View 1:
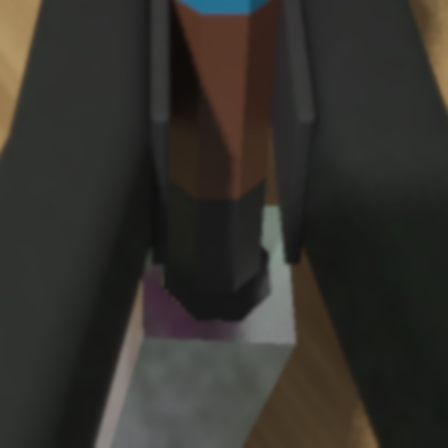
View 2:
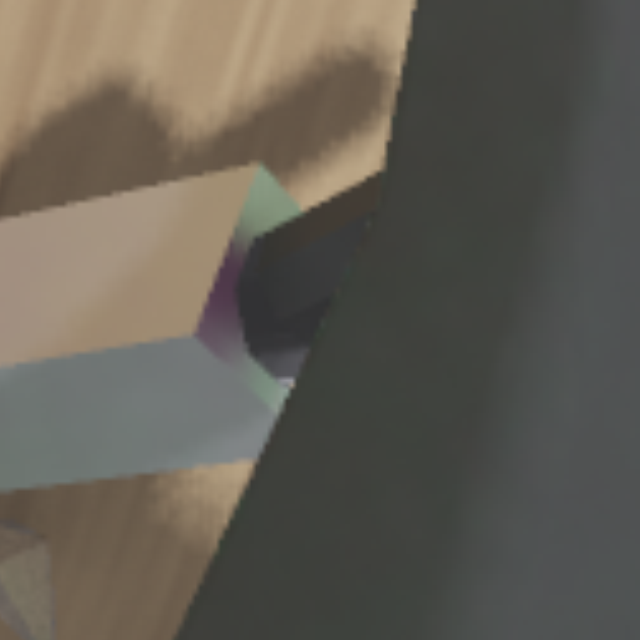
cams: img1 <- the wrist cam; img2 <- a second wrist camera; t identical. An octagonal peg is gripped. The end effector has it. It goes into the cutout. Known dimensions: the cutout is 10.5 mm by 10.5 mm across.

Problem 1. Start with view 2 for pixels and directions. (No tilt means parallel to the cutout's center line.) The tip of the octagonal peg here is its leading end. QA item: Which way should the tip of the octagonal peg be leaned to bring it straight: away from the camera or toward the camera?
The tip should be leaned 4° away from the camera.
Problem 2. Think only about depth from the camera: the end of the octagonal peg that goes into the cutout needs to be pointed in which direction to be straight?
Away from the camera
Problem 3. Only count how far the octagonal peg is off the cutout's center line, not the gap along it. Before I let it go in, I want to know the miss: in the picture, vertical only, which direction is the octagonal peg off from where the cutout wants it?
Up
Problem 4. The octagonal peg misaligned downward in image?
No
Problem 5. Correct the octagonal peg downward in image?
Yes
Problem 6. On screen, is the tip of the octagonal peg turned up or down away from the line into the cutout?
down
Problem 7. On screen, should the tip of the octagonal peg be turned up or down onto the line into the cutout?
up
